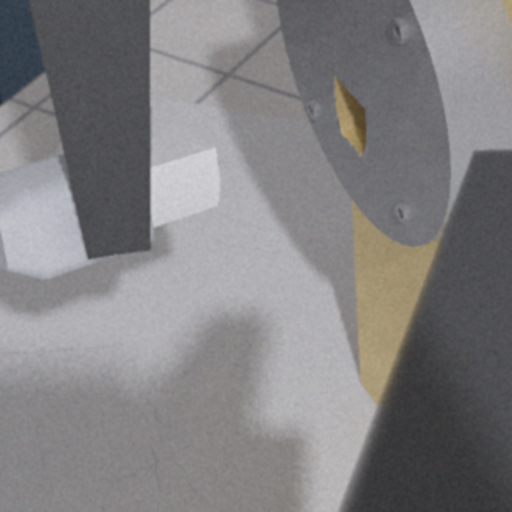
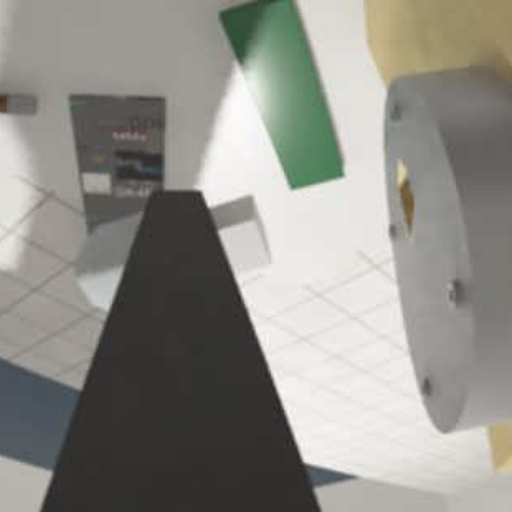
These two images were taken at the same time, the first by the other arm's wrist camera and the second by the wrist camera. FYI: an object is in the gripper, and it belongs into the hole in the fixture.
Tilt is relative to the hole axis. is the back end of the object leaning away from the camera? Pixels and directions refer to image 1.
no
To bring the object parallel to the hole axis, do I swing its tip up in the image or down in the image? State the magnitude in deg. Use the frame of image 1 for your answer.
1° up
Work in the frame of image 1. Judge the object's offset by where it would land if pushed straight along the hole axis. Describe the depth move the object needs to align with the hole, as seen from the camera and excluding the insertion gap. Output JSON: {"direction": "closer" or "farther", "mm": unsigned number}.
{"direction": "farther", "mm": 1.4}
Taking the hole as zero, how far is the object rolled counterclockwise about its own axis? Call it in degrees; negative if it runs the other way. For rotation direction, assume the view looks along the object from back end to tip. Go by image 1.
14
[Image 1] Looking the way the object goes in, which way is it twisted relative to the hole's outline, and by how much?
Counterclockwise, 14°
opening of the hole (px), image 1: [351, 118]
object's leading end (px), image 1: [204, 168]
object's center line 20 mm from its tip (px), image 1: [112, 197]
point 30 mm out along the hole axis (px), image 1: [220, 163]
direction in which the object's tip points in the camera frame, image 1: [0.77, -0.29, 0.57]
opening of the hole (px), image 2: [406, 197]
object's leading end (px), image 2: [261, 224]
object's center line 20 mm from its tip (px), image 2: [179, 249]
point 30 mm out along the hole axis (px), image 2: [277, 216]
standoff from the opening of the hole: 33.8 mm
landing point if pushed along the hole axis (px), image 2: [406, 203]
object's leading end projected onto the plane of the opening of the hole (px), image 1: [352, 117]
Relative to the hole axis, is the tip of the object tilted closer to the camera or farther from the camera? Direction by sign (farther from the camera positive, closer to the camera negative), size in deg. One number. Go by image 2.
-1
